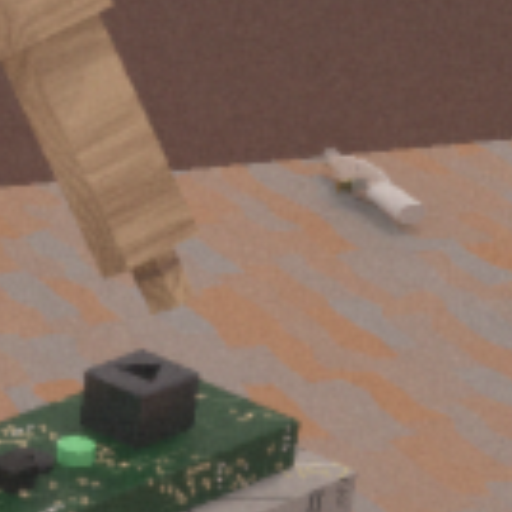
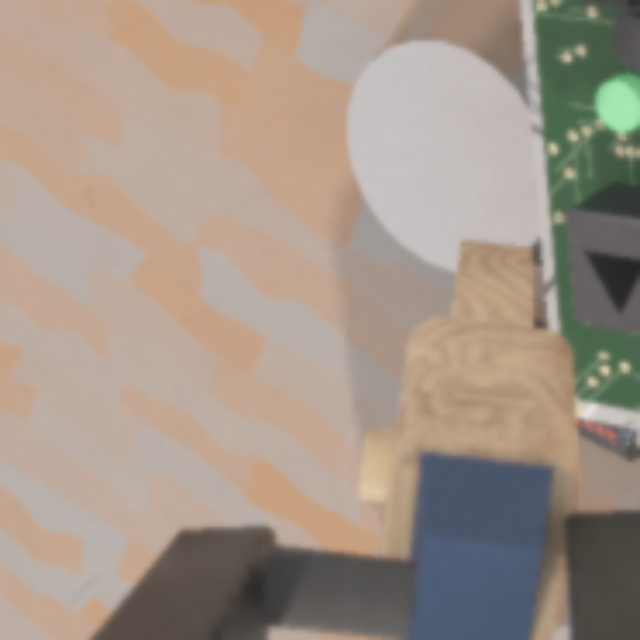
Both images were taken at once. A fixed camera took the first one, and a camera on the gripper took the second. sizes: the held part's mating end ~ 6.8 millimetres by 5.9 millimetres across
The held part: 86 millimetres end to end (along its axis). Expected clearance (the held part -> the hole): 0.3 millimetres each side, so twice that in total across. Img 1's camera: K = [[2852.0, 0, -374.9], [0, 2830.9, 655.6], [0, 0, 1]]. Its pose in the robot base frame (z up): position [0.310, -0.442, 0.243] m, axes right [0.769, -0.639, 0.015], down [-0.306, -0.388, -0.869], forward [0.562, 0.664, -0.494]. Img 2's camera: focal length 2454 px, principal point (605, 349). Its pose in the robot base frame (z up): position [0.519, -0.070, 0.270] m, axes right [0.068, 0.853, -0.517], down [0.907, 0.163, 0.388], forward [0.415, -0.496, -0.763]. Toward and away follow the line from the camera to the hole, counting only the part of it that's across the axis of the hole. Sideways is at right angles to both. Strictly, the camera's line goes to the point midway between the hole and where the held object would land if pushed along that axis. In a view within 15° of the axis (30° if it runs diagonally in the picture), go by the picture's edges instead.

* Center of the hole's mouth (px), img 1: (142, 370)
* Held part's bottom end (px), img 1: (174, 305)
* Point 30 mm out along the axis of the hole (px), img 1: (164, 177)
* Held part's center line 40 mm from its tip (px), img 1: (55, 51)
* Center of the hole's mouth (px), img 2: (616, 275)
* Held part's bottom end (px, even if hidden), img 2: (489, 287)
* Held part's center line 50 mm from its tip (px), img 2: (480, 451)
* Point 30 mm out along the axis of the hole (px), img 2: (452, 392)
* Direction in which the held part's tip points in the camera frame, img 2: [-0.03, -0.29, 0.96]
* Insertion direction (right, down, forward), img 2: [0.52, -0.39, 0.76]
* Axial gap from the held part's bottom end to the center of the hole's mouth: 13.2 mm
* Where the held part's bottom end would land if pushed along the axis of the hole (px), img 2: (559, 241)
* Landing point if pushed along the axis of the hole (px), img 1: (164, 390)
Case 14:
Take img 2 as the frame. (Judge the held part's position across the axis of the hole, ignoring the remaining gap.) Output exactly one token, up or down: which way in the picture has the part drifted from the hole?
up
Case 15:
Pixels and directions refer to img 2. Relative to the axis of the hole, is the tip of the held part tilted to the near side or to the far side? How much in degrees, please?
Far side, 32°
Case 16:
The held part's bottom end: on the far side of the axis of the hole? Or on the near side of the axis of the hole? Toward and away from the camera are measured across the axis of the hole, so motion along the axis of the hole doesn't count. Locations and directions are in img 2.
Far side
